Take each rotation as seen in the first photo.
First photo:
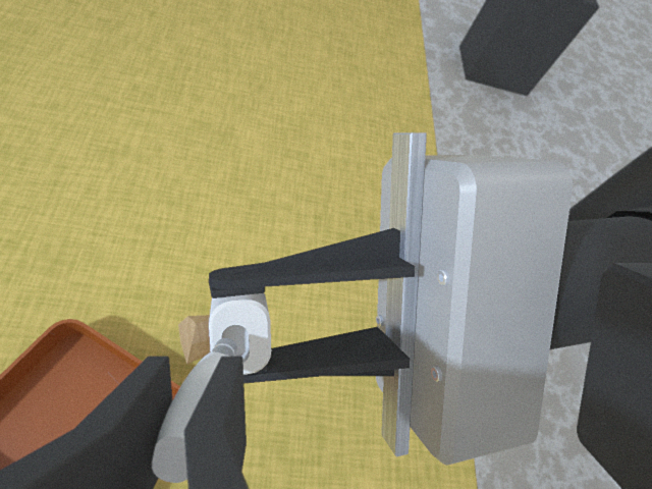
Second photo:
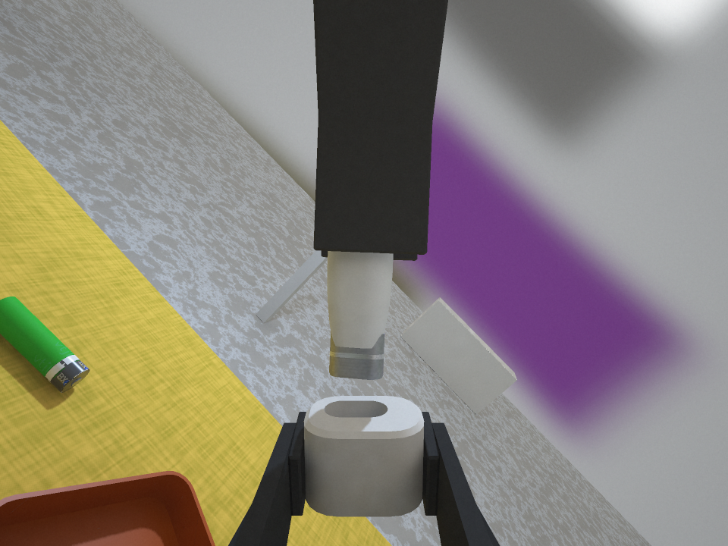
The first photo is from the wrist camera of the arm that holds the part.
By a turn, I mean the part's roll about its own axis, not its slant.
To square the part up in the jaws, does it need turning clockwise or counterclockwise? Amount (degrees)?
counterclockwise, 14 degrees

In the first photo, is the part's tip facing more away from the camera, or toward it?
away
